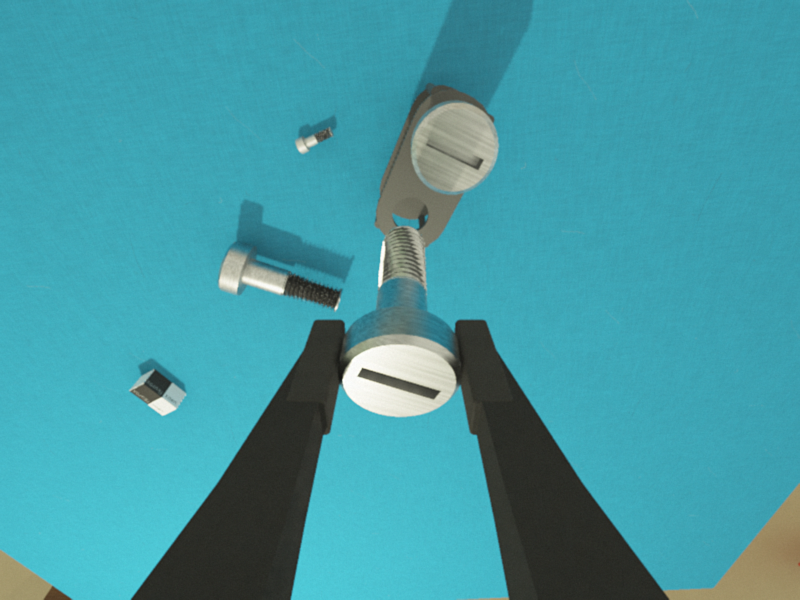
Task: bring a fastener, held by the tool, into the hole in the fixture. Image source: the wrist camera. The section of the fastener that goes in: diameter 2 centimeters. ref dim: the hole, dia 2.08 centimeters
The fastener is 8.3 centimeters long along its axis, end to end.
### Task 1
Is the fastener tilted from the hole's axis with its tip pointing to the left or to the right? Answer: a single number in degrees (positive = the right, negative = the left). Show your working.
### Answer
Tip at [403, 243]
50 mm back along its center line: [401, 311]
If it were straight, that would be at [404, 299]
The difference has a component of 4.1 px to the left
At about 2.72 px/mm, that's 4.1 / 2.72 = 1.5 mm
Its rear end leans asin(1.5 / 50) = 2° that way, so its tip points to the right
Answer: 2
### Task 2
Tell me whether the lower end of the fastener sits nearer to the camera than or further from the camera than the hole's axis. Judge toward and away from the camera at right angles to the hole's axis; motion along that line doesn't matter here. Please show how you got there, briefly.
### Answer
Tip at [403, 243], hole at [410, 215]
Gap along the axis ≈ 41.2 mm
Pushed straight in, it lands at [403, 213]
Its miss has a component of 1.7 px nearer to the camera
Scale that way ≈ 1.69 px/mm
Offset = 1.7 / 1.69 = 1.0 mm
Answer: nearer
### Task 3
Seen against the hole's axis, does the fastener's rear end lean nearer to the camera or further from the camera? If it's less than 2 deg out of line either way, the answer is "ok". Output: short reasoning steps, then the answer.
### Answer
Tip at [403, 243]
50 mm back along its center line: [401, 311]
If it were straight, that would be at [404, 299]
The difference has a component of 12.8 px further from the camera
At about 2.27 px/mm, that's 12.8 / 2.27 = 5.6 mm
Its rear end leans asin(5.6 / 50) = 6° that way, so its tip points nearer to the camera
Answer: further
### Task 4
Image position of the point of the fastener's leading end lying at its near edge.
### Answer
[402, 226]
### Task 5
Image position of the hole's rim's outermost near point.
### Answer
[409, 197]
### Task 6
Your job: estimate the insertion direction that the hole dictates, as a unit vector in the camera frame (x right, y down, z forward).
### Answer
[0.00, -0.54, 0.84]
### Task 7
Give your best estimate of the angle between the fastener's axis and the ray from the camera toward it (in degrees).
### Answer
30
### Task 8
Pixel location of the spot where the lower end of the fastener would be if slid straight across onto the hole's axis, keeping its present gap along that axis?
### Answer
[412, 244]
